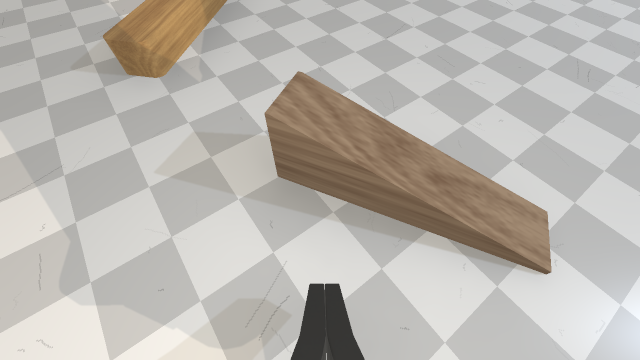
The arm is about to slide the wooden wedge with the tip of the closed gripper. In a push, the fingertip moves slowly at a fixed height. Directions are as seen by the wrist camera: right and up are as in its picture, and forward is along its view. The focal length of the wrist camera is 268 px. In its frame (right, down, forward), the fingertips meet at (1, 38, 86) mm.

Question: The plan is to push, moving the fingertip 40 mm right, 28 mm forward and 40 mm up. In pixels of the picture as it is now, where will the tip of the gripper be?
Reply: (415, 173)

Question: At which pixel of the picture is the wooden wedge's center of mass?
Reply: (374, 165)

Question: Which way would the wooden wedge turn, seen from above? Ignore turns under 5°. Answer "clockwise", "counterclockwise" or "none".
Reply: counterclockwise
